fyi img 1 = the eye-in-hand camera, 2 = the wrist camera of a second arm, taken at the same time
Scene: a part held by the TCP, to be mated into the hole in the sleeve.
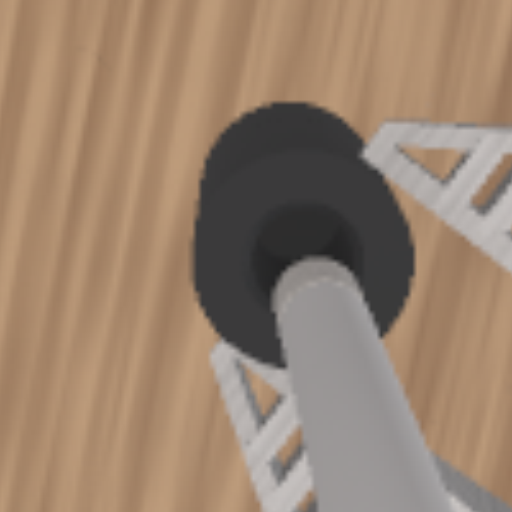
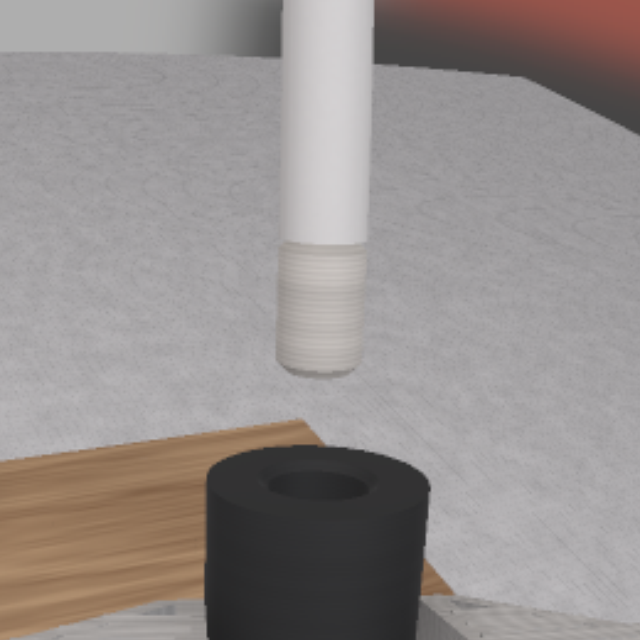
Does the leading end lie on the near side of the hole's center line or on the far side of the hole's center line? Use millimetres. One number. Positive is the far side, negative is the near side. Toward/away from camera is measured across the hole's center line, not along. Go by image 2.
-1.8
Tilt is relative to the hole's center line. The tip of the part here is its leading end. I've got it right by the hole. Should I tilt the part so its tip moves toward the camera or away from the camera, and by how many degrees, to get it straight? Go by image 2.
Tip toward the camera, 2°
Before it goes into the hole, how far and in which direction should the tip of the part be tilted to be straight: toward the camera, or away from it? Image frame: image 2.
2° toward the camera
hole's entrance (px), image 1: (303, 261)
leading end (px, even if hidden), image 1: (316, 298)
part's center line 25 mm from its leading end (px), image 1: (336, 360)
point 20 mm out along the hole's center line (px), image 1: (309, 298)
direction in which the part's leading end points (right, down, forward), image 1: [-0.02, -0.16, 0.99]
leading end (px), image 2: (318, 370)
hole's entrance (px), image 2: (318, 478)
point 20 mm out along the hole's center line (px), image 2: (326, 278)
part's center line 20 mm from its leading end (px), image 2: (325, 157)
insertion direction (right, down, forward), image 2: [-0.01, 0.97, 0.24]
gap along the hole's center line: 11.5 mm
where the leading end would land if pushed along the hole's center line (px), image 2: (313, 484)
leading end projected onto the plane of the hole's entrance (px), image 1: (312, 277)
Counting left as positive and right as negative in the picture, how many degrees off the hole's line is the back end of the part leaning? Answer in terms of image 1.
-2°
